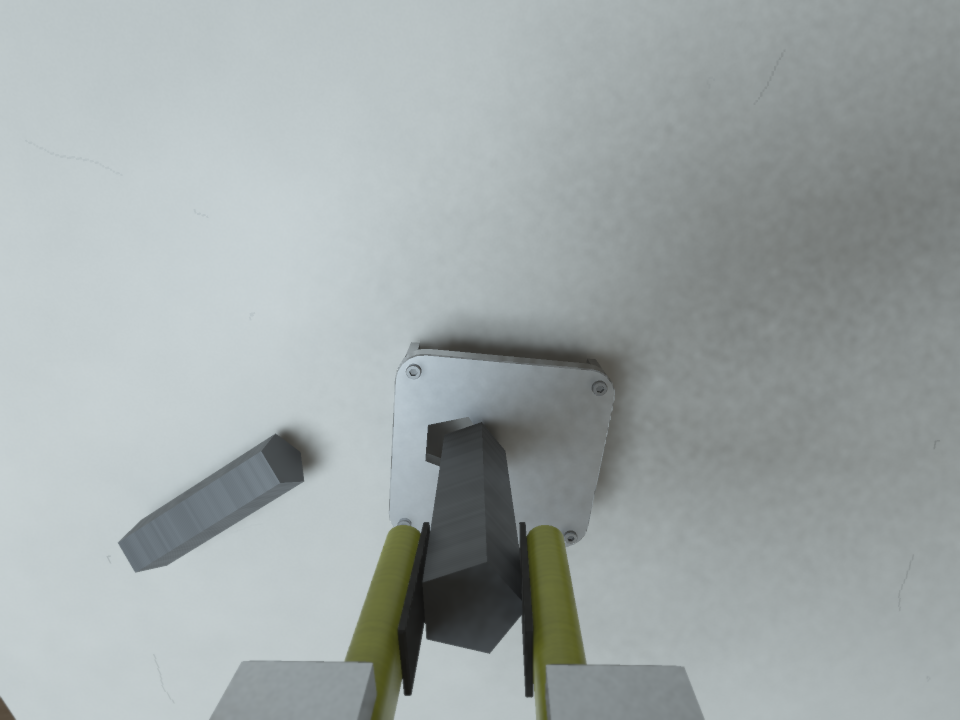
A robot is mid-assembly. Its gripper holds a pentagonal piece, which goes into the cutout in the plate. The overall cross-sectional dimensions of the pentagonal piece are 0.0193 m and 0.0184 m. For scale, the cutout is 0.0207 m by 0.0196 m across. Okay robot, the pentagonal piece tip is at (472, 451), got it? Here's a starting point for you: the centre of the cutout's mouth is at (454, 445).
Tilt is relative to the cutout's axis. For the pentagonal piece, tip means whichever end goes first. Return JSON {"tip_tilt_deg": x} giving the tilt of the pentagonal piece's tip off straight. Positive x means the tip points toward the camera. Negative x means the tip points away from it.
{"tip_tilt_deg": -5}
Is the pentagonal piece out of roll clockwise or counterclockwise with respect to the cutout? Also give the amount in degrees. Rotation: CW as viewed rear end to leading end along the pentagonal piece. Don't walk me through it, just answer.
Counterclockwise, 7°
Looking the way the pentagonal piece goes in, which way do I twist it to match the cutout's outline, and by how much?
Clockwise, 7°
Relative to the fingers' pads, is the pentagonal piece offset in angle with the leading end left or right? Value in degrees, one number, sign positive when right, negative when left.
-3
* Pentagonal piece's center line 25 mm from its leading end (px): (471, 494)
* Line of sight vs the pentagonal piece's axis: 25°
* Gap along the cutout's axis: 2.8 mm
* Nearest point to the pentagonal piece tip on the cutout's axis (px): (454, 450)
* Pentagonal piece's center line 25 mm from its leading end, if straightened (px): (471, 501)
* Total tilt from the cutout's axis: 5°
